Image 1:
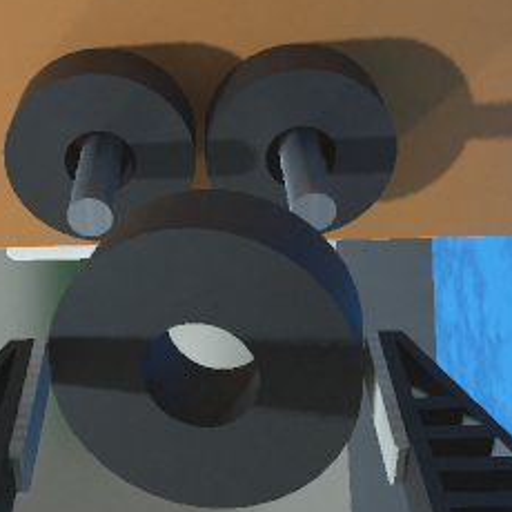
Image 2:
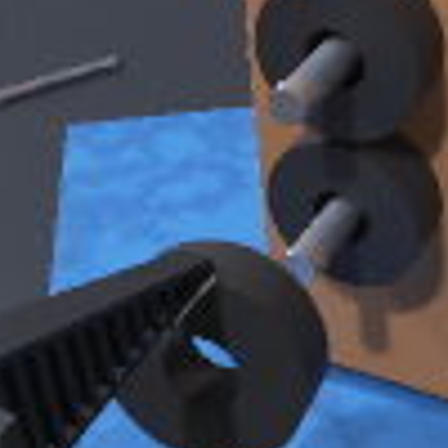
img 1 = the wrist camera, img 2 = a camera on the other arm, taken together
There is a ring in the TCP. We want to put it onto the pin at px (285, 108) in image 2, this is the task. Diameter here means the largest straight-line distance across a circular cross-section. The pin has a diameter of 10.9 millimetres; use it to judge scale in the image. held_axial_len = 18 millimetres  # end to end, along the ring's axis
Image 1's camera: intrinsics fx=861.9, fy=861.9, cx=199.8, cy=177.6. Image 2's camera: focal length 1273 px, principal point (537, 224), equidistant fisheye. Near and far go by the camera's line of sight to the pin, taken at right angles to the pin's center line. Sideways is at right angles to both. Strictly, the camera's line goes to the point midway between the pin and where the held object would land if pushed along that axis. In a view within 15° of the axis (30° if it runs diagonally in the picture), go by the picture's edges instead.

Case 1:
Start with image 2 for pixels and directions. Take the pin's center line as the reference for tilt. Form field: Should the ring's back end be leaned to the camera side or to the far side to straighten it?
The back end should be leaned 15° to the far side.
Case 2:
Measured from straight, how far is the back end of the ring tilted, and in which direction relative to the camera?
15°, toward the camera
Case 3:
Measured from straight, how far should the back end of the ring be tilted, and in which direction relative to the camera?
15°, away from the camera
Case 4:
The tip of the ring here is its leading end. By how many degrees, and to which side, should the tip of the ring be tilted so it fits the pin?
3° to the right
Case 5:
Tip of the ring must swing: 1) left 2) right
2
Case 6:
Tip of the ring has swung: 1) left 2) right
1
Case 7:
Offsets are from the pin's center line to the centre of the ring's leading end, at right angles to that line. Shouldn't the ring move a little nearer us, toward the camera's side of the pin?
Yes
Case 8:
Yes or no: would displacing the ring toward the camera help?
Yes
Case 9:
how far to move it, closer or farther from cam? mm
closer, 16.5 mm
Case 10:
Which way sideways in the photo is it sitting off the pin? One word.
right
